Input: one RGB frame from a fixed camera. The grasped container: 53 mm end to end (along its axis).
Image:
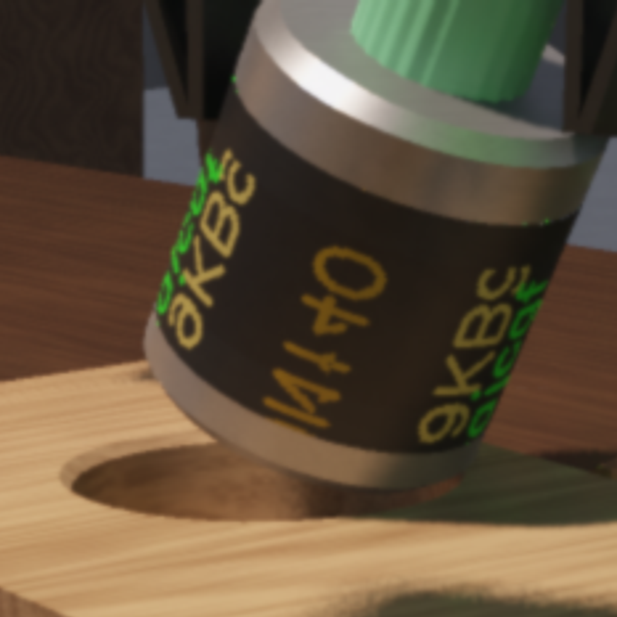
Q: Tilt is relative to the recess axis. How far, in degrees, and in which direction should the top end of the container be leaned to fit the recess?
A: 18° to the left
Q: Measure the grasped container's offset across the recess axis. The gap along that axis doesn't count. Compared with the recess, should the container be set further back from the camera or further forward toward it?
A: Further back
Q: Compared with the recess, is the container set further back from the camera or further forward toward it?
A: Further forward
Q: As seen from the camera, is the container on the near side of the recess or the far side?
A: near
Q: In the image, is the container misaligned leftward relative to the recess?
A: No
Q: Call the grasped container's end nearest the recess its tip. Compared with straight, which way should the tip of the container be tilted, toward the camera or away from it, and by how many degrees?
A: Toward the camera, 16°
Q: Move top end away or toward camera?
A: away
